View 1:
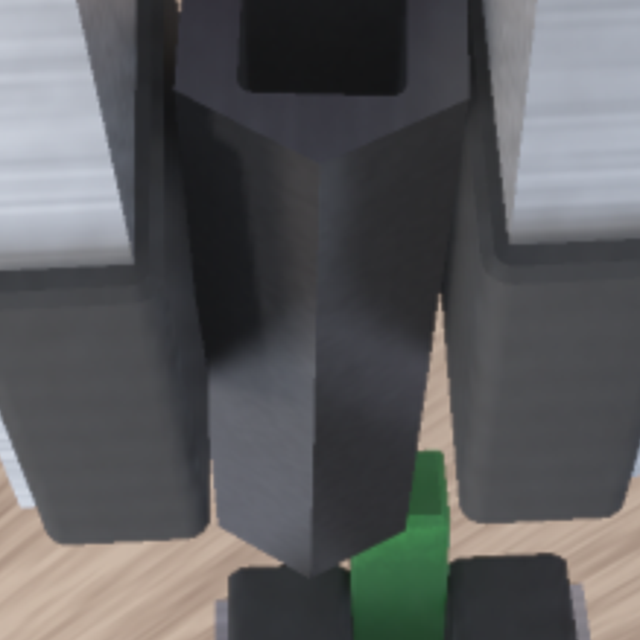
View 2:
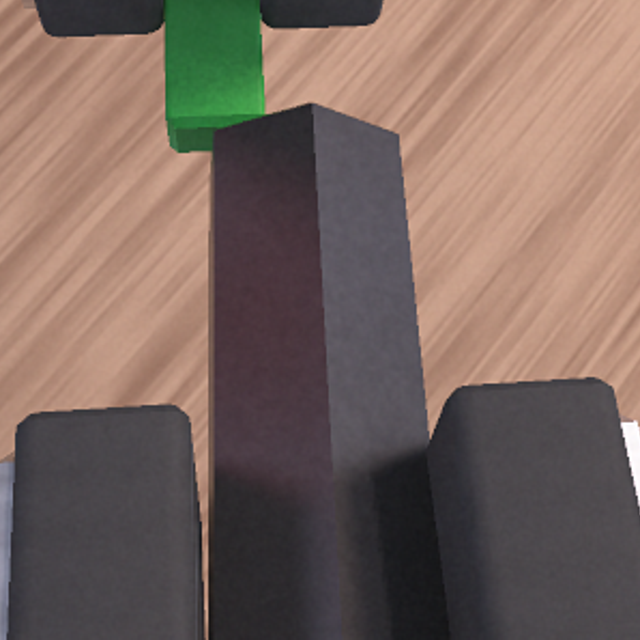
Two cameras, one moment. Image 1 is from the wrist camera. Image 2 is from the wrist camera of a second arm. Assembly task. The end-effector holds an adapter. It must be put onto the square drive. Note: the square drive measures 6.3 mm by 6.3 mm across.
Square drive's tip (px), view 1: [397, 483]
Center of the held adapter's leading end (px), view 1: [313, 481]
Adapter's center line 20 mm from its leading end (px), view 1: [316, 321]
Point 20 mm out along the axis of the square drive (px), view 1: [401, 257]
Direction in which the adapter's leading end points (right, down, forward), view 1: [-0.02, 0.41, 0.91]
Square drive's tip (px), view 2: [216, 139]
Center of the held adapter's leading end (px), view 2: [301, 156]
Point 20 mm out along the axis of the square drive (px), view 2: [228, 463]
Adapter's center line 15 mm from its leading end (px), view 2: [312, 382]
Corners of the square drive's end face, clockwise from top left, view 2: [174, 128], [258, 124], [256, 150], [177, 153]
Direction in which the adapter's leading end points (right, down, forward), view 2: [-0.03, -0.80, 0.60]
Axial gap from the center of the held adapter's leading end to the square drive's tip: 1.6 mm
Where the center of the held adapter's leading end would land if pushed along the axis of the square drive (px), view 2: [299, 132]
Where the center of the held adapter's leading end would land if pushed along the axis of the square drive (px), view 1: [313, 497]
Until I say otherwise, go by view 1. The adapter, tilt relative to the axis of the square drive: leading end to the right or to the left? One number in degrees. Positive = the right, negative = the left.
-2
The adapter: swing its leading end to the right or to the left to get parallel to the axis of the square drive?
Right
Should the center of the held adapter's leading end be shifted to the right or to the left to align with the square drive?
Right
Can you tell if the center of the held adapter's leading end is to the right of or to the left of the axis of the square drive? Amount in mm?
5.4 mm left
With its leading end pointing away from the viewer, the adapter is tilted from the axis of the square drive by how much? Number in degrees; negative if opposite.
14
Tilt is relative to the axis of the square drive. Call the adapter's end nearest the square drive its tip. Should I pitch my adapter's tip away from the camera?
No.
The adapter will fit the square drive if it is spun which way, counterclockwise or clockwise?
counterclockwise
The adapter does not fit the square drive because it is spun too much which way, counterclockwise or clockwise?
clockwise
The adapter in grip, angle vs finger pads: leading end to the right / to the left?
Left
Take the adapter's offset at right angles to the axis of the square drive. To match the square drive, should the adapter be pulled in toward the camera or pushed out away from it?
Pushed out
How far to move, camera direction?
1.0 mm away from the camera.
